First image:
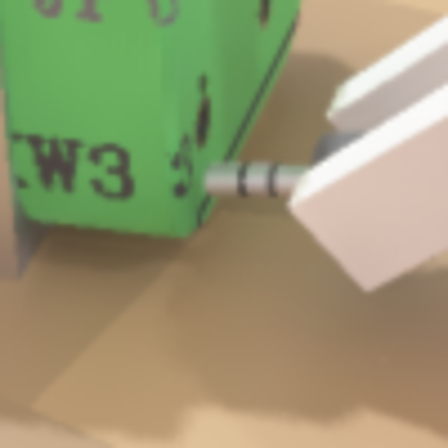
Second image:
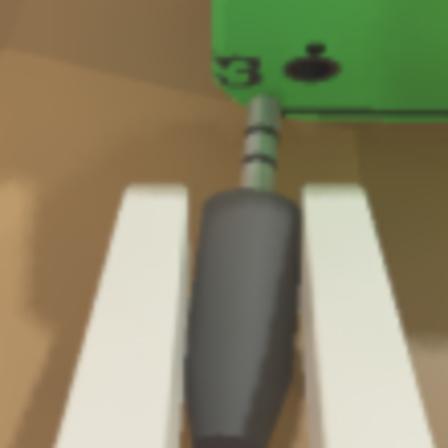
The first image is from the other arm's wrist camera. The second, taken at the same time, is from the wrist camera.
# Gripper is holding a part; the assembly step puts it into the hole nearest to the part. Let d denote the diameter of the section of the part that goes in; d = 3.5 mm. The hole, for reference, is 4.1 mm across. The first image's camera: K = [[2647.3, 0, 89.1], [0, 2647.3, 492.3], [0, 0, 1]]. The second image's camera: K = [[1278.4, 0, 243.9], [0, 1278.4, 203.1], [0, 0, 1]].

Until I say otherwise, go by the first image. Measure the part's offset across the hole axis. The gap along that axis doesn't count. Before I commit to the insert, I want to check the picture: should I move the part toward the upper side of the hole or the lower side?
Move it toward the upper side in the picture.
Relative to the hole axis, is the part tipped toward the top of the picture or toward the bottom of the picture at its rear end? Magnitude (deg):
up, 5.4°
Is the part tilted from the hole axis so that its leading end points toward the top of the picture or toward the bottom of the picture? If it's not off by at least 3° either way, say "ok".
down
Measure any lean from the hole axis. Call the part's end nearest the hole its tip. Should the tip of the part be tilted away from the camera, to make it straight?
No
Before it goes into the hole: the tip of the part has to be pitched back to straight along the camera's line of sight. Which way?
Toward the lens
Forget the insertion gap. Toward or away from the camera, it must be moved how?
Away from the camera
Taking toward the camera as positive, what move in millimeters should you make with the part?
-1 mm
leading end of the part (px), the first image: (207, 180)
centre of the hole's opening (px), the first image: (202, 122)
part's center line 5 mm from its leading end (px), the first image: (250, 180)
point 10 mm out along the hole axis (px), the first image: (292, 132)
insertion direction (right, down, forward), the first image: [-0.95, -0.14, 0.27]
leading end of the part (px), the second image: (265, 101)
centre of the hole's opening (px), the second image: (311, 69)
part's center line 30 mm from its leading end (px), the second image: (237, 363)
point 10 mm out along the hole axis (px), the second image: (313, 159)
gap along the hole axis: 2 mm
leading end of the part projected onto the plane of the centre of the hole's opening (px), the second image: (265, 87)
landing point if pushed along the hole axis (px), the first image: (193, 178)
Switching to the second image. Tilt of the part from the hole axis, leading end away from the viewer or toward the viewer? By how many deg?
away, 10.7°
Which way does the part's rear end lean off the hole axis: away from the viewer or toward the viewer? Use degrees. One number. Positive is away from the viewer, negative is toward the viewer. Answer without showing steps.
-10.7
